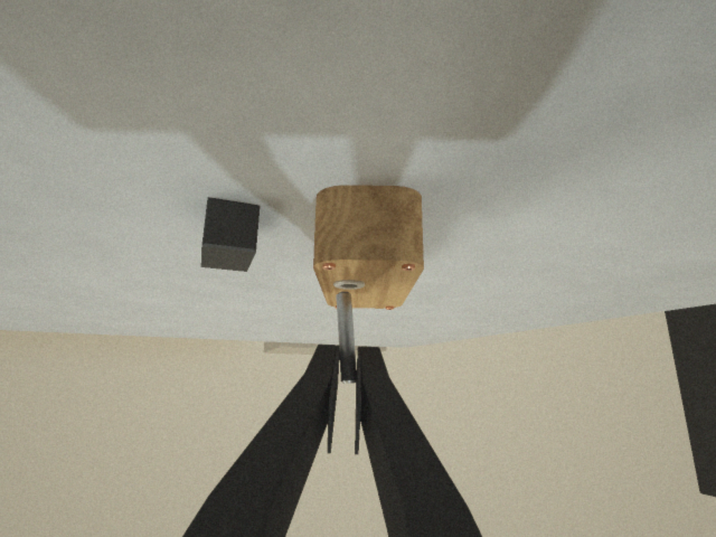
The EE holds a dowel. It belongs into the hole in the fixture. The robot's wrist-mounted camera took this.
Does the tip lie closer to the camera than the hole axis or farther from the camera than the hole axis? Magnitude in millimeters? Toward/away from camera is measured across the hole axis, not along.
Farther, 1.6 mm

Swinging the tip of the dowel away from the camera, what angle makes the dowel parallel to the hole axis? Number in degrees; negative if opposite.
-4

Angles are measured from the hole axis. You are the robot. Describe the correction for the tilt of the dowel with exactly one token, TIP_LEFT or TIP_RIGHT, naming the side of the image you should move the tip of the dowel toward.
TIP_RIGHT

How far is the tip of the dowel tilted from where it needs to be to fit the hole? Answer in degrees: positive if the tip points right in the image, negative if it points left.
-5°
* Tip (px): (343, 292)
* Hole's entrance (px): (349, 286)
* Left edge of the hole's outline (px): (341, 285)
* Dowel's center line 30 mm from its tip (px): (348, 375)
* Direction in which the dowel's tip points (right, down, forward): [-0.07, -0.94, 0.32]
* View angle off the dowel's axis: 74°
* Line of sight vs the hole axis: 77°
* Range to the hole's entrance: 14.9 cm
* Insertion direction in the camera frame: [0.01, -0.96, 0.27]
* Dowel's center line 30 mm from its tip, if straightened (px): (341, 376)
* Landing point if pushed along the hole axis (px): (343, 286)
